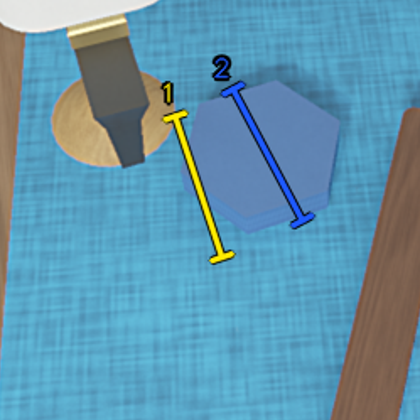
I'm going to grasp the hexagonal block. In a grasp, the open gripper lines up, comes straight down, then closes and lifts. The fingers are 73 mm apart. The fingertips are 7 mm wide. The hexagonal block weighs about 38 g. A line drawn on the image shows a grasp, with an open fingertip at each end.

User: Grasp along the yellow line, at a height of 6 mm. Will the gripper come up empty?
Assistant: Yes.
